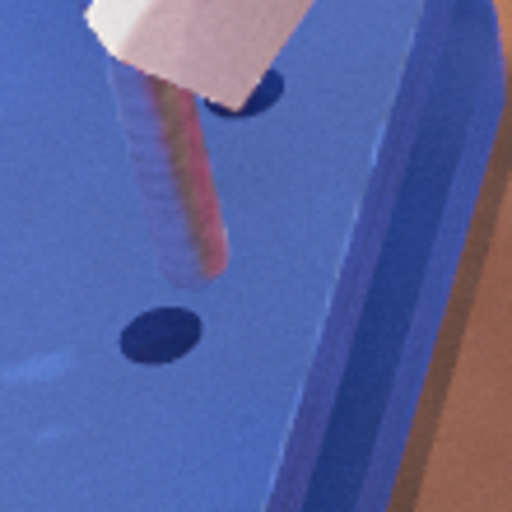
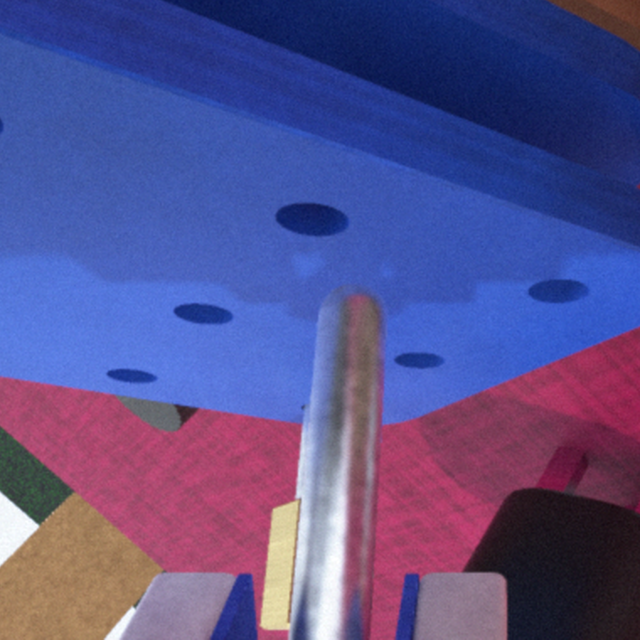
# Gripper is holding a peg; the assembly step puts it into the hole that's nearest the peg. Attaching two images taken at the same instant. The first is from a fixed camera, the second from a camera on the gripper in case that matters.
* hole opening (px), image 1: (160, 335)
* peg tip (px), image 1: (199, 280)
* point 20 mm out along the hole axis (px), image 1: (115, 155)
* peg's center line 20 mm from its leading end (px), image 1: (154, 92)
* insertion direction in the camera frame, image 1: [0.27, 0.60, 0.75]
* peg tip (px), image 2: (355, 286)
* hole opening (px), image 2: (312, 220)
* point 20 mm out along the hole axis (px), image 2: (292, 414)
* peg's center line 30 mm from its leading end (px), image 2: (329, 637)
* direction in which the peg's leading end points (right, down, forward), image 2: [0.00, -0.90, 0.44]
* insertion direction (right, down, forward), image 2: [0.00, -0.90, 0.44]
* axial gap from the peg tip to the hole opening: 9 mm
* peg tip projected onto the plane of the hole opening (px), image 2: (361, 205)
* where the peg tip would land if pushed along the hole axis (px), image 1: (217, 356)
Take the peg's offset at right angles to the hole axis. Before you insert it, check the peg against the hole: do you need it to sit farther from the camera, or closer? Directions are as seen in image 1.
Farther
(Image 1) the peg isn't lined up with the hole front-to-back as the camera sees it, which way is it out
forward, toward the camera
